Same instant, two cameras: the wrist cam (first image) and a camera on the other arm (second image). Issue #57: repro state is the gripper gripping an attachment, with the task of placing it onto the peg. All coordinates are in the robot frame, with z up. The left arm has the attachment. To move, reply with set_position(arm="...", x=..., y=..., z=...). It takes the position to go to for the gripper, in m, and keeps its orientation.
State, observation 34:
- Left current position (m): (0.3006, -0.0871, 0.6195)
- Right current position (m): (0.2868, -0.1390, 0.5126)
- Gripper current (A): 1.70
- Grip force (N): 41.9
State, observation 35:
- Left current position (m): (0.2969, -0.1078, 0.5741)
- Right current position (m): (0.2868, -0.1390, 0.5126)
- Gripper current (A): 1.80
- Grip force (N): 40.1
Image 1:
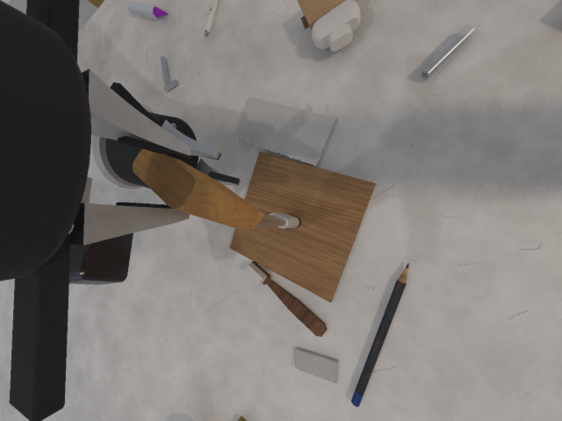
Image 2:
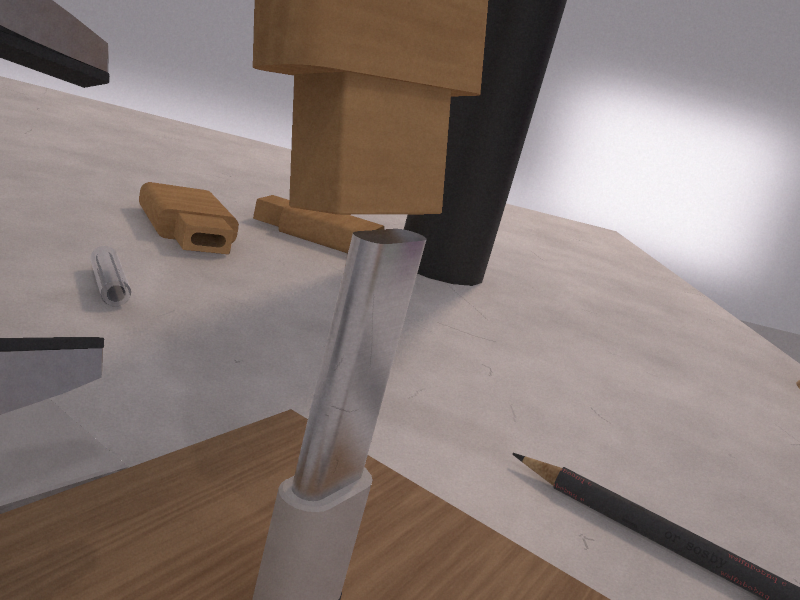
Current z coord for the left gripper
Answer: 0.5741
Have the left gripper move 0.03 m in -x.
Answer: set_position(arm="left", x=0.2669, y=-0.1078, z=0.5741)
